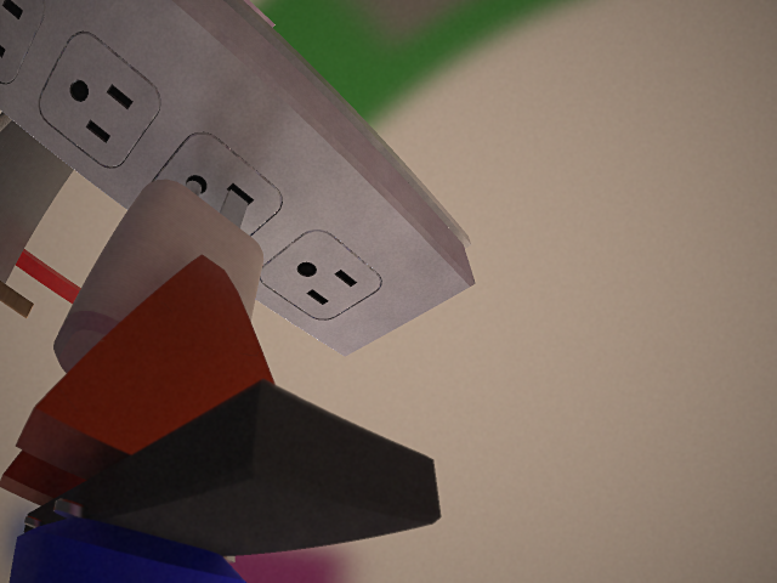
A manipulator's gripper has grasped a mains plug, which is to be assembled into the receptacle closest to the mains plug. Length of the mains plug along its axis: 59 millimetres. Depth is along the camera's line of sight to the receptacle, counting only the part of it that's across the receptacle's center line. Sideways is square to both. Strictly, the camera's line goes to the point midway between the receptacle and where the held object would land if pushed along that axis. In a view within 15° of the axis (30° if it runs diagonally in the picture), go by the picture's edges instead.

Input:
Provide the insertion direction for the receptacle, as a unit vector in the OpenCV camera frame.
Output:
[-0.07, -0.71, 0.70]

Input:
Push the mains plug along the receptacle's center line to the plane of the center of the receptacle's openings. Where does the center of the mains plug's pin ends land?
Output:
(211, 197)

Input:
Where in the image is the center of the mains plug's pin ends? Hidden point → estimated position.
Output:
(210, 200)

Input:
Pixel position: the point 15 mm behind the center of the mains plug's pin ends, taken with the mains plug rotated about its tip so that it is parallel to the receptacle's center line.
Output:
(195, 233)

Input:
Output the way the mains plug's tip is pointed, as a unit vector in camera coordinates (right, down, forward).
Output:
[-0.07, -0.71, 0.70]

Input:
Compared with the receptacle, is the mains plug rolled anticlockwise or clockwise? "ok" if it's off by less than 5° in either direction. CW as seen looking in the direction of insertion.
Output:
ok

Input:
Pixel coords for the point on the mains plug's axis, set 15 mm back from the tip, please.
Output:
(195, 233)

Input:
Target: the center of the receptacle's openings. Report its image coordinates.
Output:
(212, 197)
